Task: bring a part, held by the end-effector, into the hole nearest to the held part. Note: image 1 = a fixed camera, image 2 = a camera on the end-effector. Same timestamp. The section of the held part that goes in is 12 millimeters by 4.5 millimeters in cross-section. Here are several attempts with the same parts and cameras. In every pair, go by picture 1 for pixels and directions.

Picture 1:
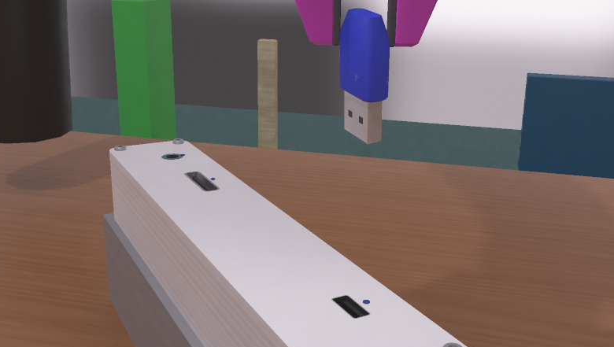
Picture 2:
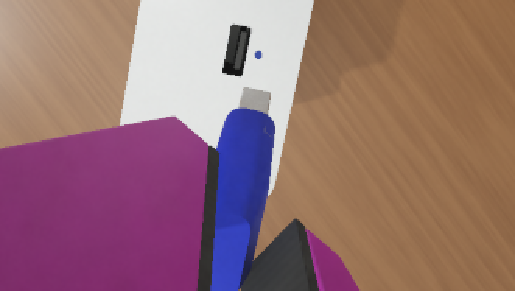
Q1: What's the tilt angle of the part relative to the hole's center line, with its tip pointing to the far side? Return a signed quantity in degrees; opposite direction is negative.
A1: 8.5

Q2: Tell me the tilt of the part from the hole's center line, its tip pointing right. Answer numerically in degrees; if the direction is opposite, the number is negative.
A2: 1.0

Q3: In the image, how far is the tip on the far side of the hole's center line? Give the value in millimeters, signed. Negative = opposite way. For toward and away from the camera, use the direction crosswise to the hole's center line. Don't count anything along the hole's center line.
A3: 1.3

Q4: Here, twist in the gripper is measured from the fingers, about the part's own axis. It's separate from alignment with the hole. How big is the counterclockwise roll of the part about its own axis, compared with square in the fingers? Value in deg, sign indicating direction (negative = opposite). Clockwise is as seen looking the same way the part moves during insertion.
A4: 31.3

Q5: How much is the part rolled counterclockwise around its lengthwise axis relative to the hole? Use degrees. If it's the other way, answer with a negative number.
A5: 0.1
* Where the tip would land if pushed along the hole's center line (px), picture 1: (356, 304)
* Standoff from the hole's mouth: 50.8 mm

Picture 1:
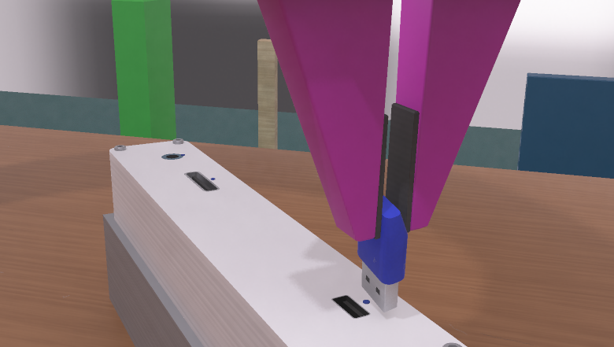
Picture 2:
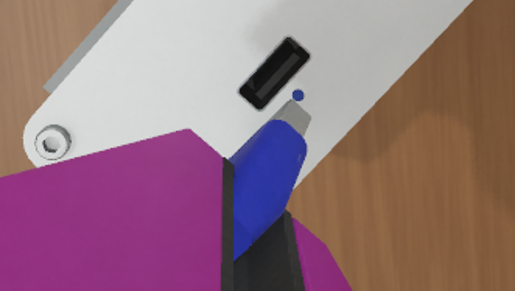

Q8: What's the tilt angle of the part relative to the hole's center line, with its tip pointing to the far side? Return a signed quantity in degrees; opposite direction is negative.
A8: 18.2

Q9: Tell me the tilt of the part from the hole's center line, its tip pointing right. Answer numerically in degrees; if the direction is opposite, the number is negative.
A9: 0.3

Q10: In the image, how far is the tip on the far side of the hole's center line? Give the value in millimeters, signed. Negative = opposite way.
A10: -1.9

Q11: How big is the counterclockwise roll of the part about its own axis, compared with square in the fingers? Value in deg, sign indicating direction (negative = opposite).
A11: 1.4

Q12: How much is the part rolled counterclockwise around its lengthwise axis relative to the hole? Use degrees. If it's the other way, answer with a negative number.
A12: 0.0
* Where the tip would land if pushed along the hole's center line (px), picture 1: (378, 311)
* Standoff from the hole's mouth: 4.7 mm

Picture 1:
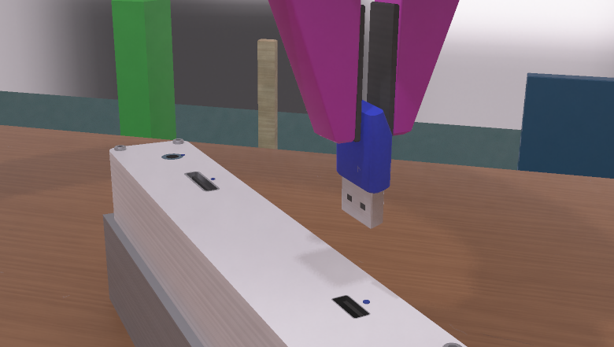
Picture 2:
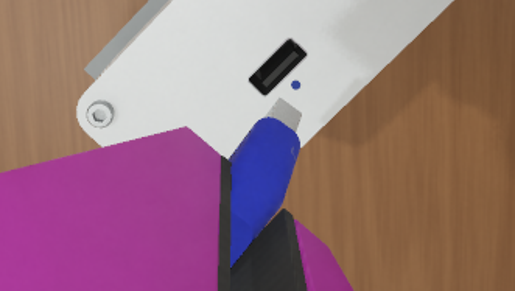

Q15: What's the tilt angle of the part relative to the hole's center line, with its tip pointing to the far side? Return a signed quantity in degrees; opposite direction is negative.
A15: 14.0

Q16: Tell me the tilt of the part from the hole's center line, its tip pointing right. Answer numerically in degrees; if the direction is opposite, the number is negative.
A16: 0.9

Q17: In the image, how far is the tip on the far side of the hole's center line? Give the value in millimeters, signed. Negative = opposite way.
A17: -3.8

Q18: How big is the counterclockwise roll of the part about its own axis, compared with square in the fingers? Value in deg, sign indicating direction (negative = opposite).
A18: 8.8

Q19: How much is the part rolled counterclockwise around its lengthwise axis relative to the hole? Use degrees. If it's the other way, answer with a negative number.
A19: 10.1
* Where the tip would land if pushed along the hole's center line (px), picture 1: (358, 313)
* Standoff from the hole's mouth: 29.4 mm

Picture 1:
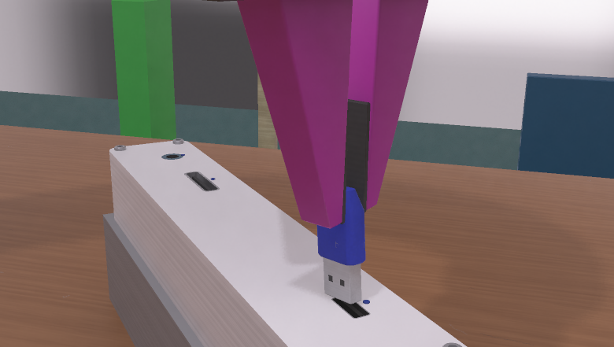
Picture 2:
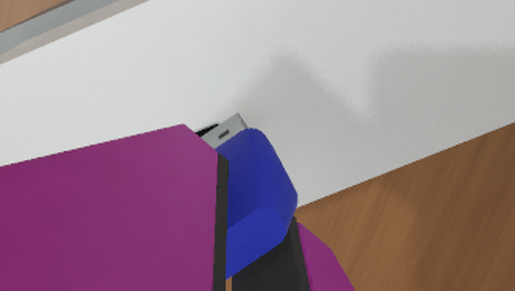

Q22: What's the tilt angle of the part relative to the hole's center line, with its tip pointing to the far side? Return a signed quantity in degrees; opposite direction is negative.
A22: -6.1

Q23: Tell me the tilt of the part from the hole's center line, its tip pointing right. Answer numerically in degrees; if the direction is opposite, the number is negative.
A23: 3.6

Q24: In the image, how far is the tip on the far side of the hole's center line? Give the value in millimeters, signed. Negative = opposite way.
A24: 3.8

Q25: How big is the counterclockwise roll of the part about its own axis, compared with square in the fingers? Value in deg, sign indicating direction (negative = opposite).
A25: -14.8

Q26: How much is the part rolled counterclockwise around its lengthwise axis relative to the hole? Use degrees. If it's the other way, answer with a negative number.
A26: 9.9
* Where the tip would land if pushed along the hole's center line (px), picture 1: (342, 299)
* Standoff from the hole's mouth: 0.9 mm
